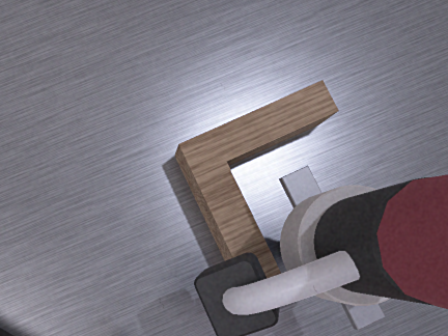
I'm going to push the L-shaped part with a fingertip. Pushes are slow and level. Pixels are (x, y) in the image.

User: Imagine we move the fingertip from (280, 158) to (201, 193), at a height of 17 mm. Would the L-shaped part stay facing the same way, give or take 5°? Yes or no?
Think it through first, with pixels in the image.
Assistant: In the image, it goes mostly left.
The center of mass is at (244, 174).
The push's line passes through the center of mass.
Pushing left, through the center of mass, slides it with almost no turn.
Answer: Yes
